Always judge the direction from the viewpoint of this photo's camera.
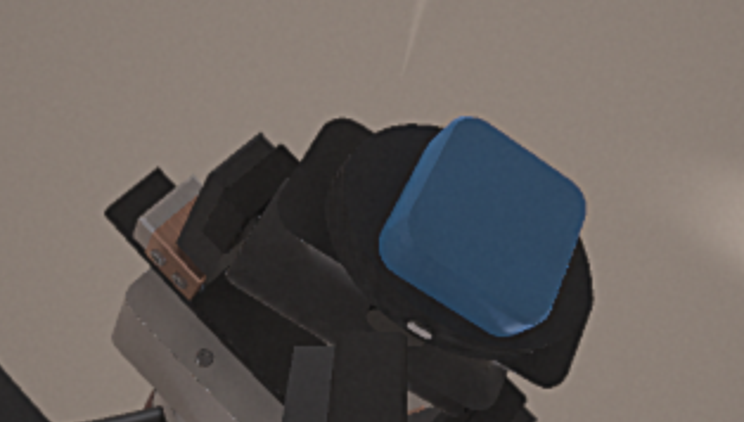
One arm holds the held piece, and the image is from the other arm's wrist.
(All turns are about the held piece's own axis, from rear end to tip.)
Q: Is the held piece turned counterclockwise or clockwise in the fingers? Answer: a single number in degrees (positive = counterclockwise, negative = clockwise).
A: 15.4
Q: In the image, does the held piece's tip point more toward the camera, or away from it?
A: Toward
